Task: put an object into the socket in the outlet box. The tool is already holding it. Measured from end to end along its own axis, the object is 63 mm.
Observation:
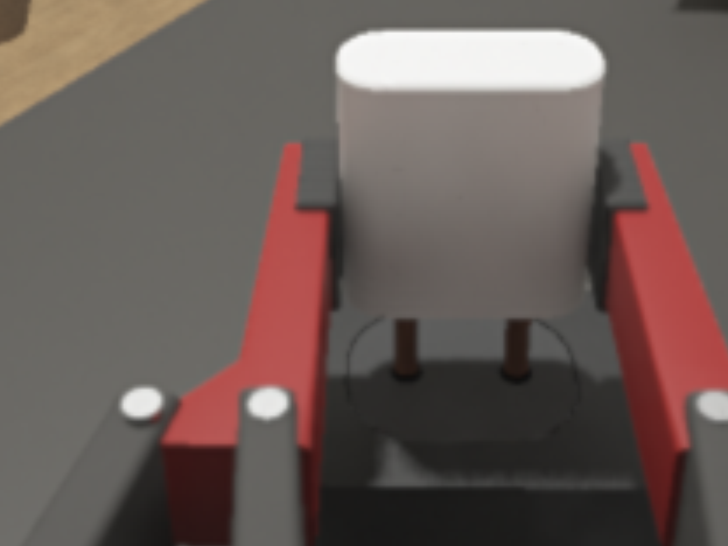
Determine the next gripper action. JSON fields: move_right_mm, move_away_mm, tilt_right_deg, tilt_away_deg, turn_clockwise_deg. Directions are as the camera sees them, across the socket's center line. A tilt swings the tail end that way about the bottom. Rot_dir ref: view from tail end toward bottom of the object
{"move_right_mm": 0.1, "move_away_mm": 0.5, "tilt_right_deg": 0, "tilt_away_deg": 0, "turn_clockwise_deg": 0}
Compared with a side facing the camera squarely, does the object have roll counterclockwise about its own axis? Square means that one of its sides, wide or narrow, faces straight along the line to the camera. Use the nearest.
yes
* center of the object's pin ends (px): (460, 368)
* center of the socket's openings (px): (460, 372)
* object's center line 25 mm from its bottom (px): (463, 254)
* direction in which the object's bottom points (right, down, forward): [0.02, 0.88, 0.48]
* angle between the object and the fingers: 90 degrees
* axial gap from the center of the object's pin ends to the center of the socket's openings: 1 mm
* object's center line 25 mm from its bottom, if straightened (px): (463, 254)
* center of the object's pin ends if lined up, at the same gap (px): (461, 366)
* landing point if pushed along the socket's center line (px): (460, 374)
